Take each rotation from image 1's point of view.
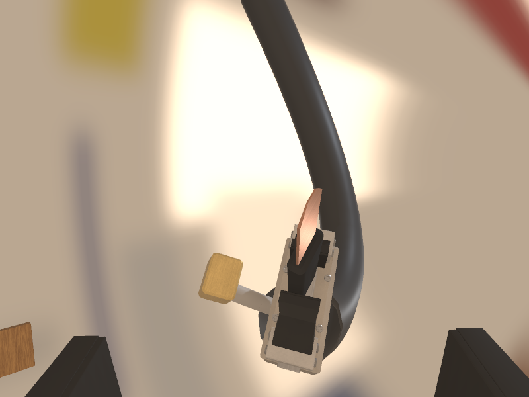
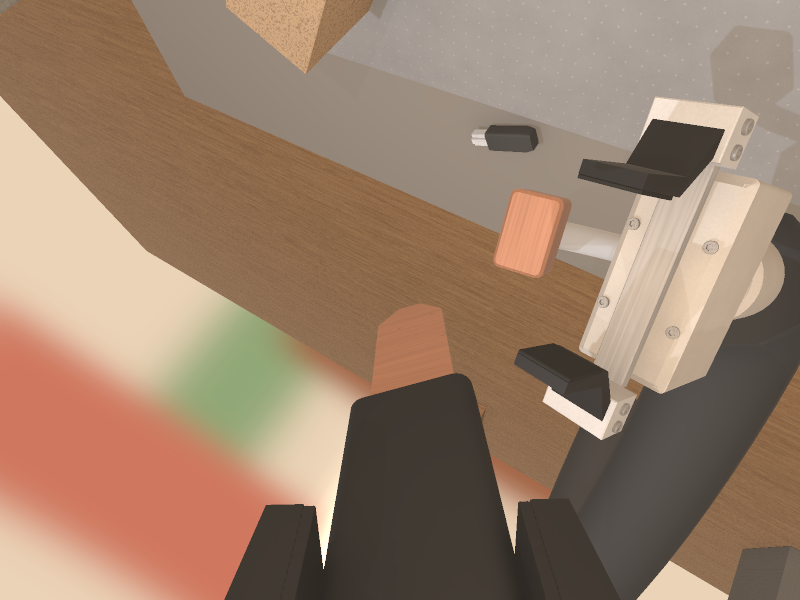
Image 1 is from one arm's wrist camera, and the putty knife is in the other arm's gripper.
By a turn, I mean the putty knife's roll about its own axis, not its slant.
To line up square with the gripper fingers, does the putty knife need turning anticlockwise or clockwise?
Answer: Anticlockwise
